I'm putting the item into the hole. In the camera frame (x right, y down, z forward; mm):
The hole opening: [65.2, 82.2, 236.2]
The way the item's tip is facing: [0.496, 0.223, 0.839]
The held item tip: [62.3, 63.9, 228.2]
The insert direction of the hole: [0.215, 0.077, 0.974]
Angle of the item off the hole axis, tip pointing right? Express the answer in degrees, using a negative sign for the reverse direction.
17

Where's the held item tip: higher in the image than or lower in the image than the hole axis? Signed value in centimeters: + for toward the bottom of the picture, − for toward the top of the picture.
-1.8

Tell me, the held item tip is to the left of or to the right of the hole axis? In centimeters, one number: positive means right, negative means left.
-0.1

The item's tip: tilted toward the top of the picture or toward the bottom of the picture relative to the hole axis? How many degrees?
Down, 9°
